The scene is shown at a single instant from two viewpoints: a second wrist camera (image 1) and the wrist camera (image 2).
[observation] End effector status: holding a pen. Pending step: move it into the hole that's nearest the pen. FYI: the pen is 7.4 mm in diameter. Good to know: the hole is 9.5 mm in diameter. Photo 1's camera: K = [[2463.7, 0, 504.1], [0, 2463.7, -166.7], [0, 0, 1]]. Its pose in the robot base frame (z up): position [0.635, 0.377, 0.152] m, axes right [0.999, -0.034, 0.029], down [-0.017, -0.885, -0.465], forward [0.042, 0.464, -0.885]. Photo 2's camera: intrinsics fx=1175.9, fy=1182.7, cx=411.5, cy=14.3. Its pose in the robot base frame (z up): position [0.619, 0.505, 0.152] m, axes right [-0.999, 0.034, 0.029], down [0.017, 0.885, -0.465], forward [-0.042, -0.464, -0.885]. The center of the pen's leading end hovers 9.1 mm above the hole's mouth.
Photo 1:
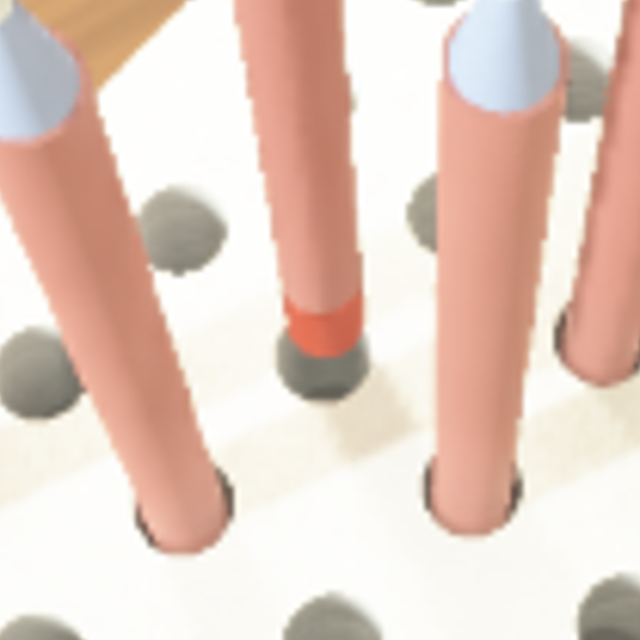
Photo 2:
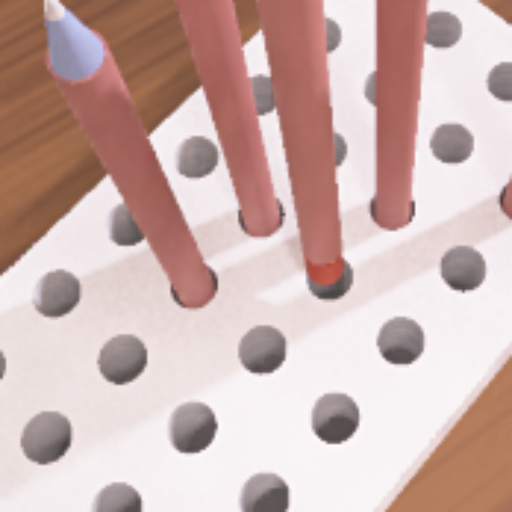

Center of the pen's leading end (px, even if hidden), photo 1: [326, 320]
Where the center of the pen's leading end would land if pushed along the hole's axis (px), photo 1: [329, 348]

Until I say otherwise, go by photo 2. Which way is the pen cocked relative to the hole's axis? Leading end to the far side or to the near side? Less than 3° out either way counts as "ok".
ok
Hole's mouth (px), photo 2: [329, 276]
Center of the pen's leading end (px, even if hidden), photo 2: [324, 267]
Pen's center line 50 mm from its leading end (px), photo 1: [302, 126]
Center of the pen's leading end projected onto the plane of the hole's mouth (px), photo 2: [326, 279]
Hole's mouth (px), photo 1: [323, 354]
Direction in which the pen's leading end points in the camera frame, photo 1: [-0.03, 0.46, 0.89]
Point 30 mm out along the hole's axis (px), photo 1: [310, 256]
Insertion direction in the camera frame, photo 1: [-0.03, 0.46, 0.89]
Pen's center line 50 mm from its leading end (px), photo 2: [313, 177]
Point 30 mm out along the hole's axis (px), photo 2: [324, 230]
